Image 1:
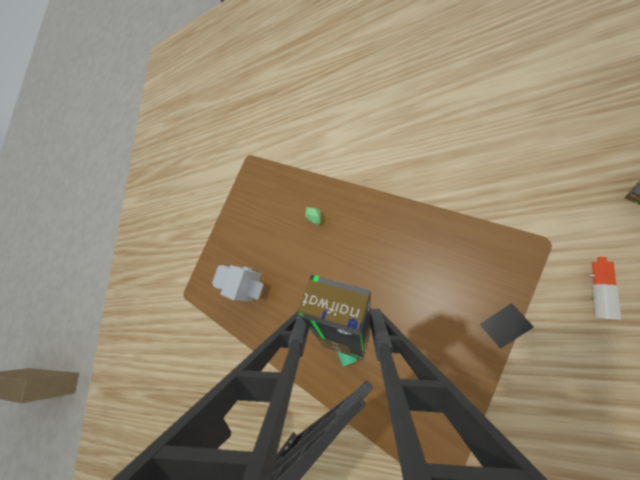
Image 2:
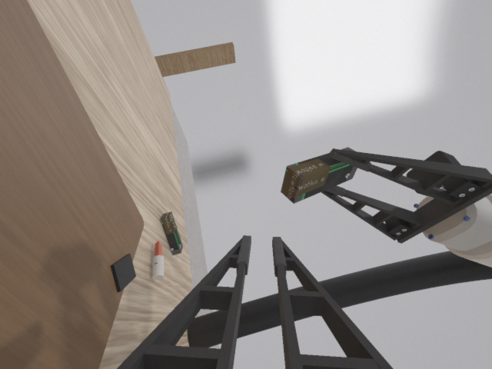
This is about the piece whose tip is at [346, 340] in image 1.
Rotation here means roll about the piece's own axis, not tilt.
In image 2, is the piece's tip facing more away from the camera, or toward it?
Toward
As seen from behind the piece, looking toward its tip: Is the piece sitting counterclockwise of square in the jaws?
No
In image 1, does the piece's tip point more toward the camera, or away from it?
Away
